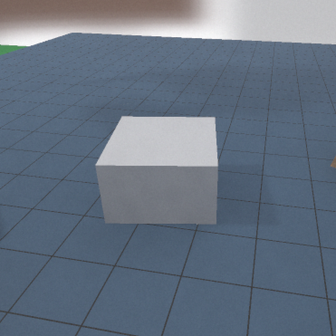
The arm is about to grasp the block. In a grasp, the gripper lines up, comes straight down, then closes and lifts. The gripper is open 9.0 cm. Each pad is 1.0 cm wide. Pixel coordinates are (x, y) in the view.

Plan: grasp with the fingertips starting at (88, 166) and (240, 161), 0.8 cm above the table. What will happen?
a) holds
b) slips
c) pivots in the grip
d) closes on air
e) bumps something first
a
